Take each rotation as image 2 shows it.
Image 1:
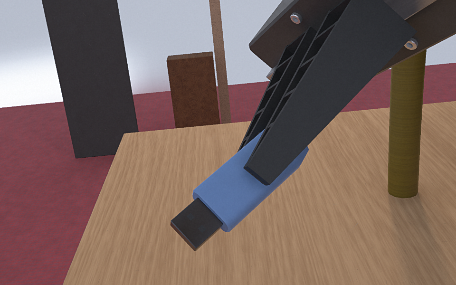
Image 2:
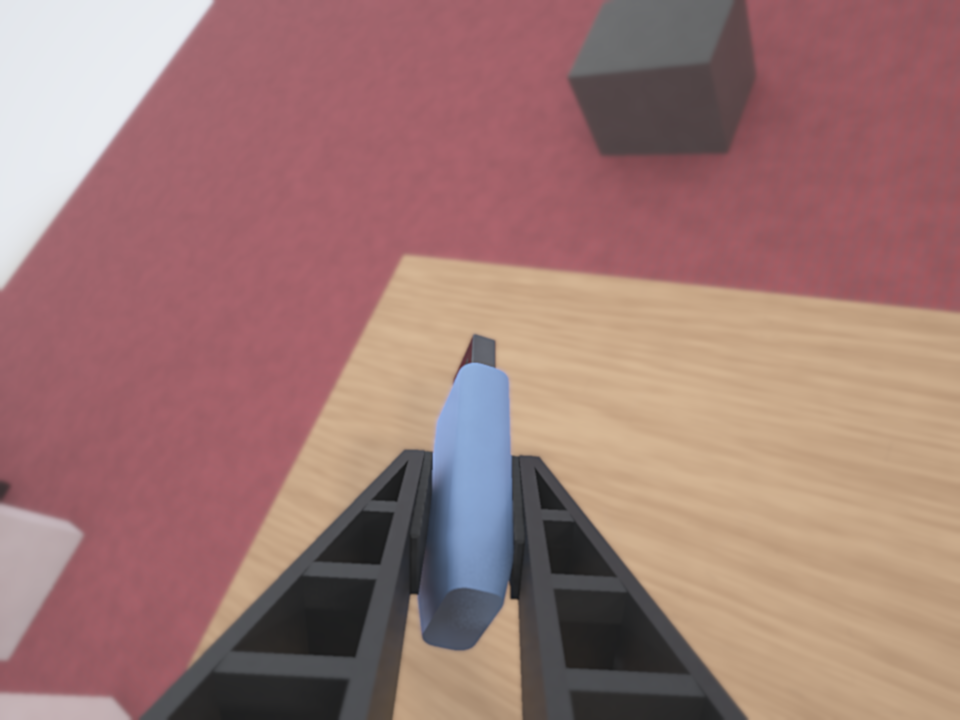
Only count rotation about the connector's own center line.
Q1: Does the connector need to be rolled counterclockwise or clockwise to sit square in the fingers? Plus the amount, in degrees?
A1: 18° counterclockwise
